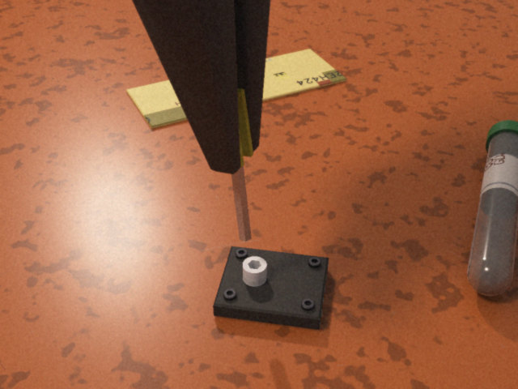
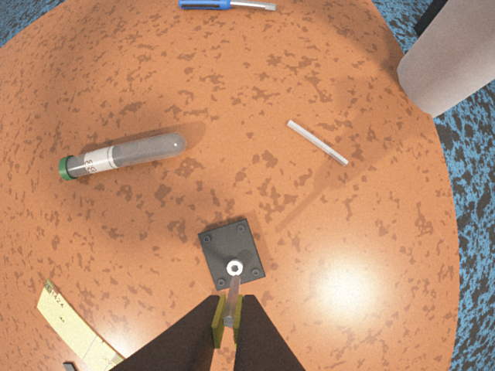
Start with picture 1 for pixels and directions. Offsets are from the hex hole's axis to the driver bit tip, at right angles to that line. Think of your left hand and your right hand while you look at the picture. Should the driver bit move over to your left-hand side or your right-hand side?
It should move over to the right-hand side.
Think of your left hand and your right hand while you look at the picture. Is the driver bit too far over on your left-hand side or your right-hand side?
It's too far over on the left-hand side.
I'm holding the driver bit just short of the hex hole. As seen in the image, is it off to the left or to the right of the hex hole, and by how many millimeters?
To the left, 3.5 mm
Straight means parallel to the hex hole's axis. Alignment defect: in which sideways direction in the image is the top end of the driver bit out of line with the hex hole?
Left
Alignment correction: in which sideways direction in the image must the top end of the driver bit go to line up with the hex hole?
Right
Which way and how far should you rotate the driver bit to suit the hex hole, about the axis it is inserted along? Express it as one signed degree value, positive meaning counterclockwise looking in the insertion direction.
+16°
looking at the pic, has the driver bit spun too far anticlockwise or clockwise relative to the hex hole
clockwise
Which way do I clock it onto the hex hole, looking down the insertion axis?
Counterclockwise
